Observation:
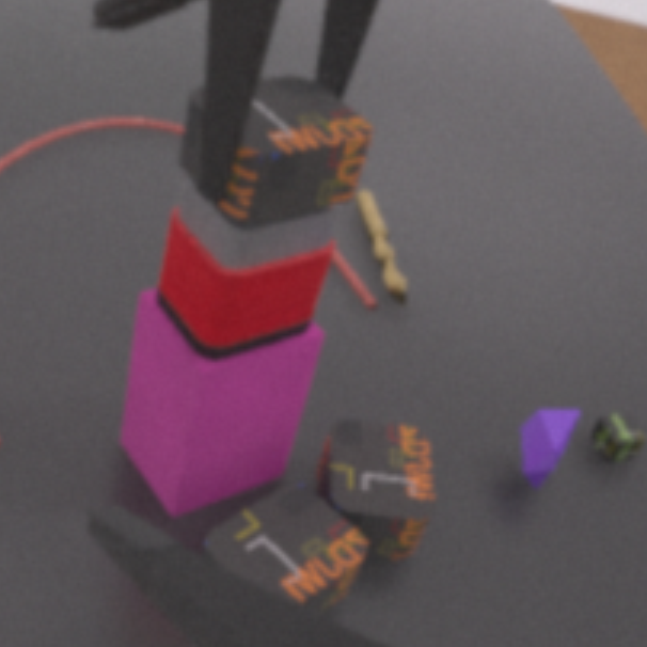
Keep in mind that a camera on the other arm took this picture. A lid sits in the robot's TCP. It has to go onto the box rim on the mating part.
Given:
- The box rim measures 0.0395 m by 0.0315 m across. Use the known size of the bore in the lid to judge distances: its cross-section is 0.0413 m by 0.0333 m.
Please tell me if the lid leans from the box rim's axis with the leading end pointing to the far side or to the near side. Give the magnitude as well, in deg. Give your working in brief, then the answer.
If it were straight, the lid would be seen about 59° from end-on
It's seen about 59° from end-on
Its back end leans 59 - 59 = 0°
Final answer: 0°
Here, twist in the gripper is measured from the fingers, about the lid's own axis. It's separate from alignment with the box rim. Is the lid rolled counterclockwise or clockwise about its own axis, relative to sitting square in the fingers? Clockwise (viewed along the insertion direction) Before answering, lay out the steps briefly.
Across its leading end, its midline runs from [201, 190] to [326, 165]
Square in the fingers, that would run from [221, 205] to [306, 152]
So it's rolled about 21° clockwise
Final answer: clockwise
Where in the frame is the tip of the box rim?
[263, 189]
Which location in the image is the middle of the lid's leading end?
[266, 177]
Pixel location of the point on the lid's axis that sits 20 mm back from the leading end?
[281, 116]
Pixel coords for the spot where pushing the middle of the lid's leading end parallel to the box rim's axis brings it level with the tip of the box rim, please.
[264, 189]
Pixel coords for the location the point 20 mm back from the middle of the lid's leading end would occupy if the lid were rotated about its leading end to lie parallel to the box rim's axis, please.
[281, 116]
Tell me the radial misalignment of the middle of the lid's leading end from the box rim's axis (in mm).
0.1 mm
